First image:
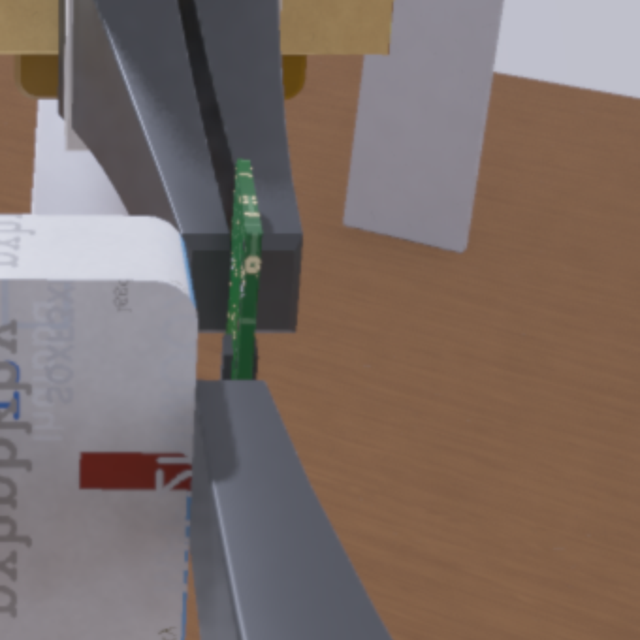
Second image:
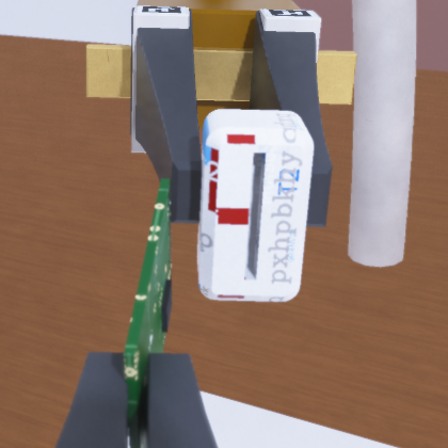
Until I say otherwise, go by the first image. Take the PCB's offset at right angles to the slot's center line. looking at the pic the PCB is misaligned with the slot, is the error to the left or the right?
to the right
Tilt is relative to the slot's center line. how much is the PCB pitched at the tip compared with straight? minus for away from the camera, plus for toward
+11.4°
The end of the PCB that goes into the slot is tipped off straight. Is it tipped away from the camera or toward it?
toward
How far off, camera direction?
4 mm too far from the camera.
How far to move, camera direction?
4 mm toward the camera.
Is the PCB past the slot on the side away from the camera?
Yes
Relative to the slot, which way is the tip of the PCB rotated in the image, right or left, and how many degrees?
Left, 3.7 degrees
